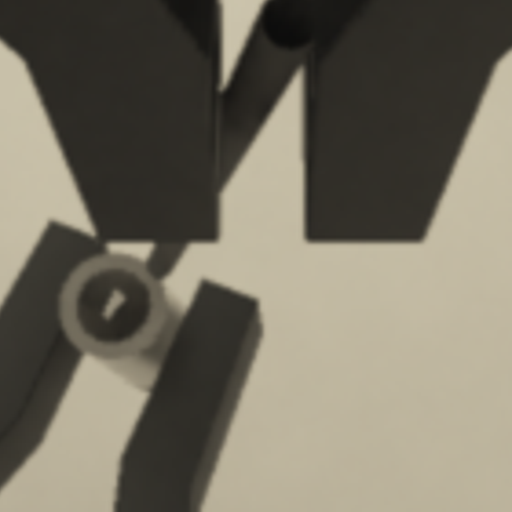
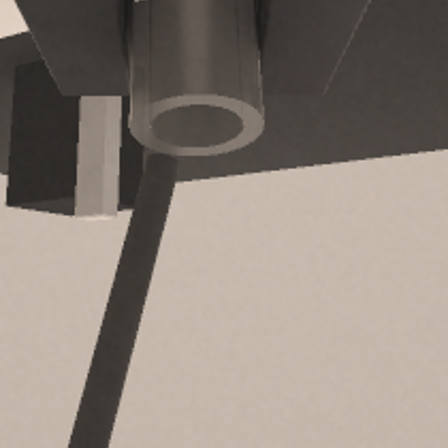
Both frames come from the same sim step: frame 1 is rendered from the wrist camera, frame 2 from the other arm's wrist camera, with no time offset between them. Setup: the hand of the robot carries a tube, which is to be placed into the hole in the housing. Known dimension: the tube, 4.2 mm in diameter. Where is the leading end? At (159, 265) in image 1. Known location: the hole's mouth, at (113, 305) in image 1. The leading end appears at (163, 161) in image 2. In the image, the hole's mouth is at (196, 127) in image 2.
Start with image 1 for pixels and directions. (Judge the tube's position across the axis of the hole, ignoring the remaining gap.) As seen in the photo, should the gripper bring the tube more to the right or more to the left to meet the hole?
It should bring it more to the left.
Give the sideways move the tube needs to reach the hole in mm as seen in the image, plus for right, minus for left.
-6.7 mm
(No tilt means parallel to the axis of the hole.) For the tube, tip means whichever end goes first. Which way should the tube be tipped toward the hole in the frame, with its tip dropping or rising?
dropping
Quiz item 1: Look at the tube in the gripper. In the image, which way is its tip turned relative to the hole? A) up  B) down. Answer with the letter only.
A
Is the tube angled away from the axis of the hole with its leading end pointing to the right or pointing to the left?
left
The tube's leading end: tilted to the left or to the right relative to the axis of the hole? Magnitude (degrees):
13 degrees left
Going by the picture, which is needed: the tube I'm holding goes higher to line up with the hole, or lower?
lower
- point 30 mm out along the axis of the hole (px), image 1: (67, 264)
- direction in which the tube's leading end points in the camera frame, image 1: [-0.15, 0.15, 0.98]
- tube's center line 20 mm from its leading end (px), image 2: (122, 318)
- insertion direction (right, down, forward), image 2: [-0.03, -0.85, 0.53]
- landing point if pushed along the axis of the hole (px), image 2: (163, 156)
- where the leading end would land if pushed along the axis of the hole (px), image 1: (160, 266)
